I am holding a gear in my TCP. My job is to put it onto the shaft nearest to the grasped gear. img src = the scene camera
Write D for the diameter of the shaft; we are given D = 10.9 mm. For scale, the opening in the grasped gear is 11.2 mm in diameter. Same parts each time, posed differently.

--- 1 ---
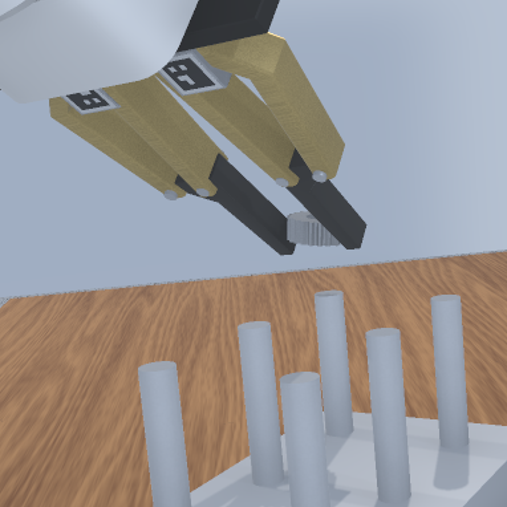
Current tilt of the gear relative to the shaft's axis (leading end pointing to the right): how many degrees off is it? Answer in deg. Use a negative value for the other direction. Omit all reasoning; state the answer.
-6
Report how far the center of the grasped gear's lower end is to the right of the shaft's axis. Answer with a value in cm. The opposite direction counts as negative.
-0.14
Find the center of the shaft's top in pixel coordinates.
(328, 293)
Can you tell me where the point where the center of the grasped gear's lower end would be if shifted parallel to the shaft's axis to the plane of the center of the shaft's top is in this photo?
(324, 293)
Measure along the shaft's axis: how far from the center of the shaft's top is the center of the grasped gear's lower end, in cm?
2.09 cm

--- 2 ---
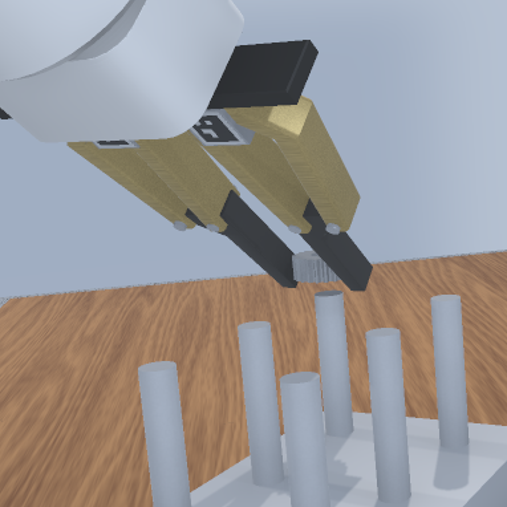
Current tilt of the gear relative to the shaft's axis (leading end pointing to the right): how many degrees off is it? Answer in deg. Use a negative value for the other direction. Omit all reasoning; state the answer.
0
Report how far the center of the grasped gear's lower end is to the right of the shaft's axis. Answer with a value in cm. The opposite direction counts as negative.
0.00
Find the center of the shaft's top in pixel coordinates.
(328, 293)
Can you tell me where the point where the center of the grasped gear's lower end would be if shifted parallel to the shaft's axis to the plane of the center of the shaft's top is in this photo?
(328, 293)
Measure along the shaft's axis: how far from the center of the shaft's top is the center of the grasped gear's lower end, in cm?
0.67 cm

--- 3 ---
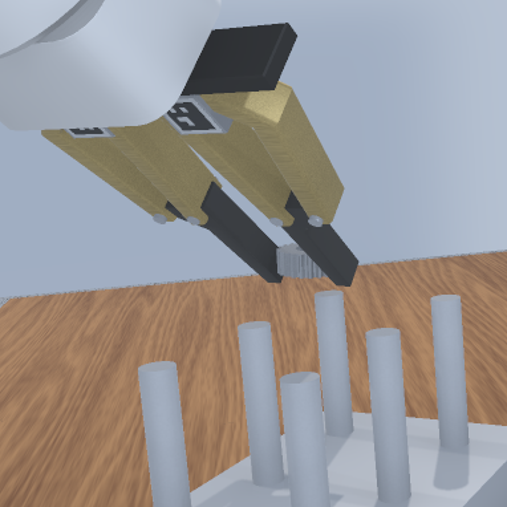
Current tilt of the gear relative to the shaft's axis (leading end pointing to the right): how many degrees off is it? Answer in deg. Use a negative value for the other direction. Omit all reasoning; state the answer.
-3
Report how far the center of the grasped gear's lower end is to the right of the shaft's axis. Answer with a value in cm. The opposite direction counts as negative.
-0.56
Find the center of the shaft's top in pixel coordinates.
(328, 293)
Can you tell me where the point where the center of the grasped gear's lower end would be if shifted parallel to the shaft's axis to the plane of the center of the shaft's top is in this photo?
(314, 299)
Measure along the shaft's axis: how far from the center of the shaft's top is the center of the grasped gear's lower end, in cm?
1.09 cm

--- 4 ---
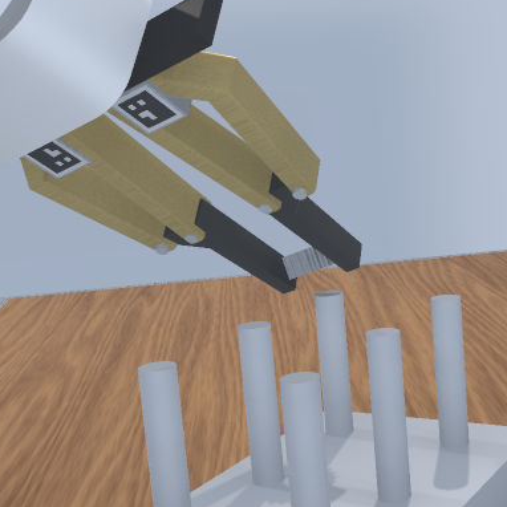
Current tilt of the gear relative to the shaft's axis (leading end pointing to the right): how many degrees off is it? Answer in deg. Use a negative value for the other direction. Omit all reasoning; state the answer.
15
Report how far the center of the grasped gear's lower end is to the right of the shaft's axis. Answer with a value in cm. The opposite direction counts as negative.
-0.19
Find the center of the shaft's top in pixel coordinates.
(328, 293)
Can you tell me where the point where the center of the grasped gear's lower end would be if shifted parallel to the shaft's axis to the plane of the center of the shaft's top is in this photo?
(323, 295)
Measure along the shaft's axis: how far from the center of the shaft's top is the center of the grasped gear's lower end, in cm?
1.05 cm

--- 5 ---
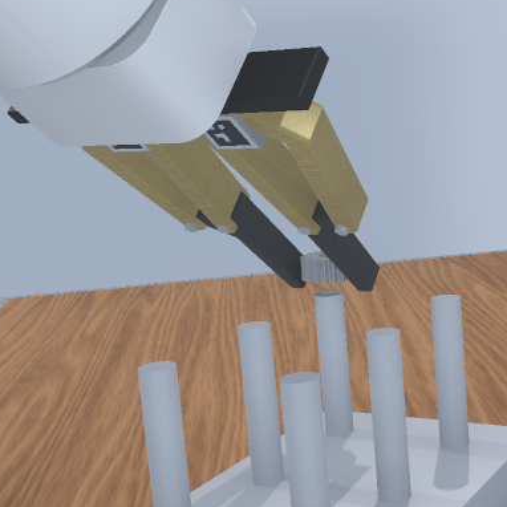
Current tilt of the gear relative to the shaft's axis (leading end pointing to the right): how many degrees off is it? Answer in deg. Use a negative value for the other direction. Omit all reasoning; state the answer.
0
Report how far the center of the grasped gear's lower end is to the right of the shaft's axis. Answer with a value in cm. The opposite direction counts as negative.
0.29
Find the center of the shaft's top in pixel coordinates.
(328, 293)
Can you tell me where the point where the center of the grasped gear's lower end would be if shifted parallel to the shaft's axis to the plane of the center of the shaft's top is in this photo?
(335, 289)
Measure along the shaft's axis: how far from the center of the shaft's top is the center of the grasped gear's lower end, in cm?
0.50 cm

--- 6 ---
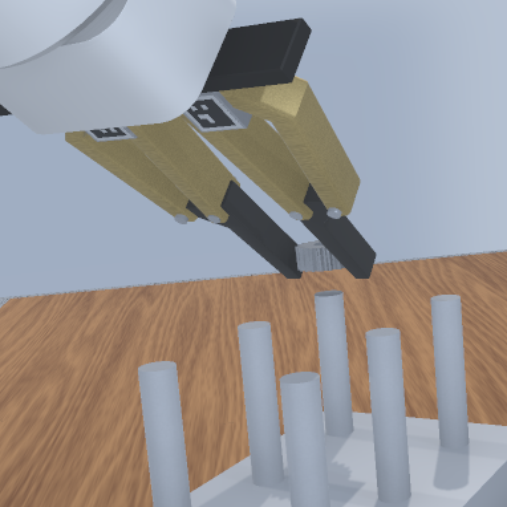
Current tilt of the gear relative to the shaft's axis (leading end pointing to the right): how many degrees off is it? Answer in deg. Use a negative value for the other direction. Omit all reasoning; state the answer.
2
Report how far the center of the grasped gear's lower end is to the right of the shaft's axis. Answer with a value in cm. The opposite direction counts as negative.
0.18
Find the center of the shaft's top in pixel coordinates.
(328, 293)
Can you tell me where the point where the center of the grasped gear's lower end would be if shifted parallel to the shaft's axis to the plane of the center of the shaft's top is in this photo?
(333, 293)
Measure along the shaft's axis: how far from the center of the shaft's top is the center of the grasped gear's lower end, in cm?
1.09 cm

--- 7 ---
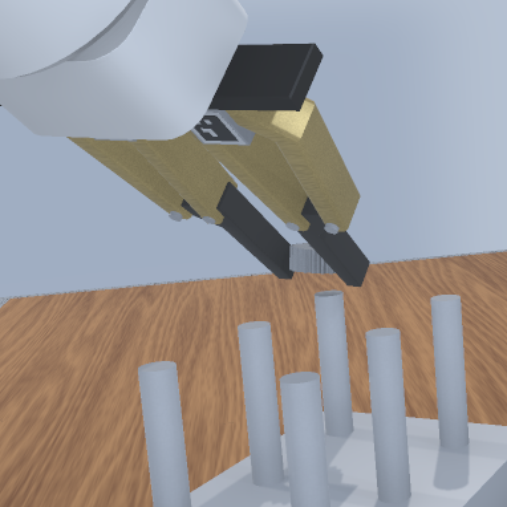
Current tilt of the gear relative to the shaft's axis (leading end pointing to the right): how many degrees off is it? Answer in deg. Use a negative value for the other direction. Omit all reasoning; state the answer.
-5
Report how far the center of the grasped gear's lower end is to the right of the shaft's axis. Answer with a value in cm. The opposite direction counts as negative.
-0.12
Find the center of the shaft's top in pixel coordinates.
(328, 293)
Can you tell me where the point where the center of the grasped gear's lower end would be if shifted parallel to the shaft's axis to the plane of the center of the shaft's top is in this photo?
(325, 295)
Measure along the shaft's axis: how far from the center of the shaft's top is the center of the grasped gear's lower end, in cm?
1.02 cm

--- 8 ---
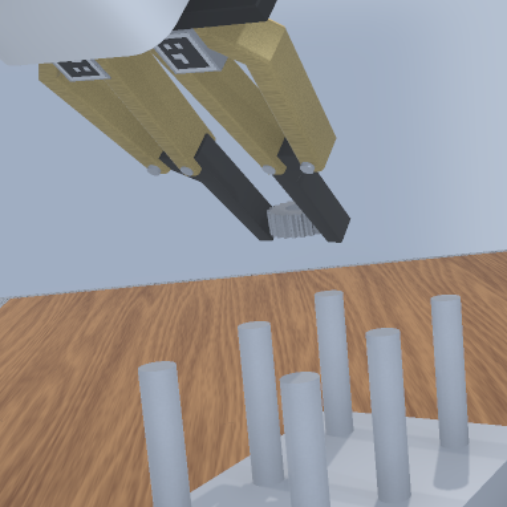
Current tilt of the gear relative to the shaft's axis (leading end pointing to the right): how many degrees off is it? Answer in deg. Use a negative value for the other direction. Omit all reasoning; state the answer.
4
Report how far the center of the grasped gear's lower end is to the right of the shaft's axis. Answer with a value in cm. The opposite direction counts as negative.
-0.71
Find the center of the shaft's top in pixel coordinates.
(328, 293)
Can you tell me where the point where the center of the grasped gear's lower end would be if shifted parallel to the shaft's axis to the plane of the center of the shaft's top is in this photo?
(309, 296)
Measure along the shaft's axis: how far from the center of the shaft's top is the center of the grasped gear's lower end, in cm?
2.59 cm
